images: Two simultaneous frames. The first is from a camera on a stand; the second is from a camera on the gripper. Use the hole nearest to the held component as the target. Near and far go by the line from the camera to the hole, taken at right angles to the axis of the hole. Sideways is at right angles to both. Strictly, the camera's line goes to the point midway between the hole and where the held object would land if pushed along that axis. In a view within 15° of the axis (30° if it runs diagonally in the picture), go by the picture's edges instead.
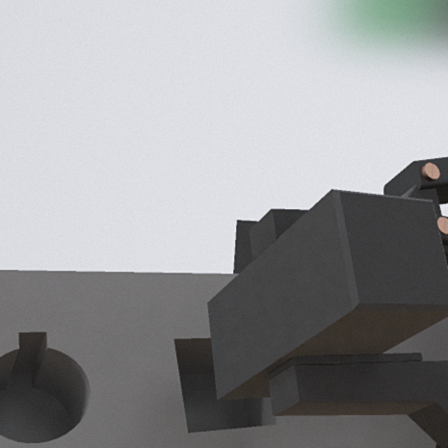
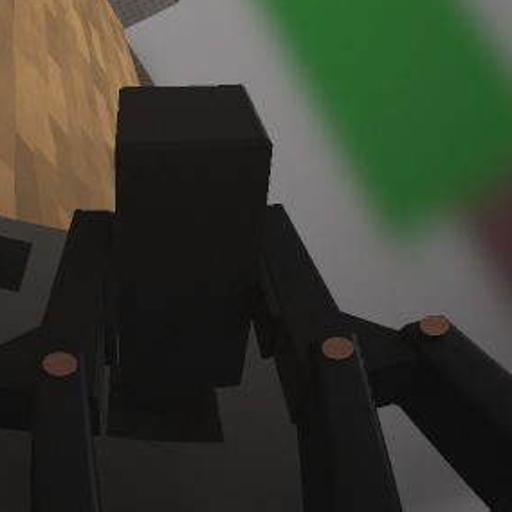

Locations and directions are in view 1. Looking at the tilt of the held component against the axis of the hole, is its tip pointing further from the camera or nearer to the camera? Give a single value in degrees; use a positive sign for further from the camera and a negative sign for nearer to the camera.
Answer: 5.7
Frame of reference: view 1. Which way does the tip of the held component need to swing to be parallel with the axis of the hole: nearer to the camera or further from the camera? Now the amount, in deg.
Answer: 5.7 deg nearer
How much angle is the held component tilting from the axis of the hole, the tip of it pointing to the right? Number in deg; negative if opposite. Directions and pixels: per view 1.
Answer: -8.8
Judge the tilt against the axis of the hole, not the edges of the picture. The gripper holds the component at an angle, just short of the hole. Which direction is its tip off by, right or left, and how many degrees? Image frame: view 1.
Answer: Left, 8.8 degrees
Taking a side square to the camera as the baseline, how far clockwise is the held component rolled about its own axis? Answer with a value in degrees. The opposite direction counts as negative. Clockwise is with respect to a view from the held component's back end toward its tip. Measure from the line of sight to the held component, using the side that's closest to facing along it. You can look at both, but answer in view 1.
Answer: 31.1
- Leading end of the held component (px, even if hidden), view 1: (256, 350)
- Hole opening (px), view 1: (229, 381)
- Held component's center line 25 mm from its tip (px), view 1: (304, 316)
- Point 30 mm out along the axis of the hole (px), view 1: (271, 325)
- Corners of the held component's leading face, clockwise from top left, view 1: (209, 307), (290, 308), (302, 392), (219, 396)
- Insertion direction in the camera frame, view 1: [-0.47, 0.58, 0.67]
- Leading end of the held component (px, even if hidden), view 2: (177, 353)
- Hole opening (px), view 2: (163, 401)
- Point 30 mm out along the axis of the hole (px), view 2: (193, 322)
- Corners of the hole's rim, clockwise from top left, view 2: (110, 360), (212, 368), (224, 442), (106, 436)
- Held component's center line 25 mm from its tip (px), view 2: (181, 276)
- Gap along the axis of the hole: 19 mm
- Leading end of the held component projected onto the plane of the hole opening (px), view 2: (159, 401)
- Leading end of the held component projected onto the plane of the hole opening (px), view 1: (230, 385)
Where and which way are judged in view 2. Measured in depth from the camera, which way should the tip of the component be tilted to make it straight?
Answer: Toward the camera
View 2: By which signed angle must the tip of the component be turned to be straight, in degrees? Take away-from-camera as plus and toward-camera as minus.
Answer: -5.3°
